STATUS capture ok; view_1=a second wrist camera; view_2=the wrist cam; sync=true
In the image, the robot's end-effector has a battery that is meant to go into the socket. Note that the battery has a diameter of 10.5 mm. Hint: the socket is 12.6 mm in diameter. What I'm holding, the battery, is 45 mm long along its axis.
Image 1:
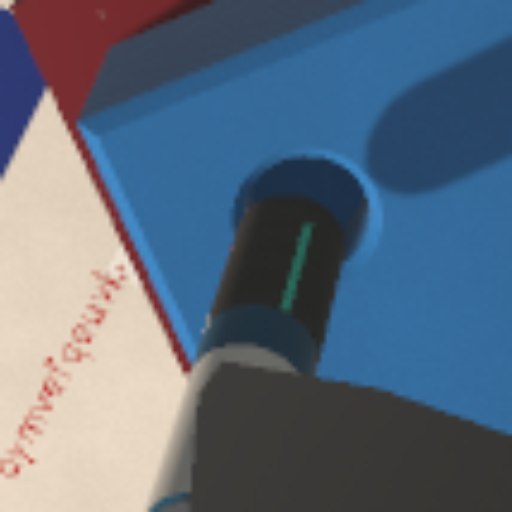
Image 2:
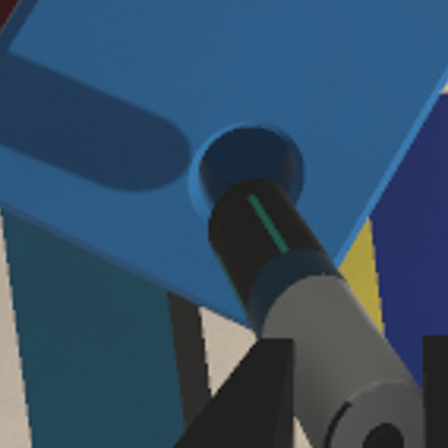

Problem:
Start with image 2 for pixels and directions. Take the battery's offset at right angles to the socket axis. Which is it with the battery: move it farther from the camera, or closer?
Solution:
Move it closer to the camera, 2 mm.
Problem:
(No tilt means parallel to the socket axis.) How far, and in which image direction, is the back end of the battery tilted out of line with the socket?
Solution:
13.6° to the right
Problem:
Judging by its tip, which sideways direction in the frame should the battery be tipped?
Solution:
Right
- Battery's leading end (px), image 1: [291, 240]
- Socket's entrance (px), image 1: [307, 220]
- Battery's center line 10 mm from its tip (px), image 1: [275, 298]
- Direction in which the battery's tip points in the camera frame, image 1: [0.22, -0.58, 0.79]
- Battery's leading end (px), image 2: [249, 220]
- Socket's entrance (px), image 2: [247, 178]
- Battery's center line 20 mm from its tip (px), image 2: [298, 303]
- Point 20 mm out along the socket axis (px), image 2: [251, 258]
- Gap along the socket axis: 8 mm
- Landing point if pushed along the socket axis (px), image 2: [247, 190]
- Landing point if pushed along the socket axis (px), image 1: [293, 211]
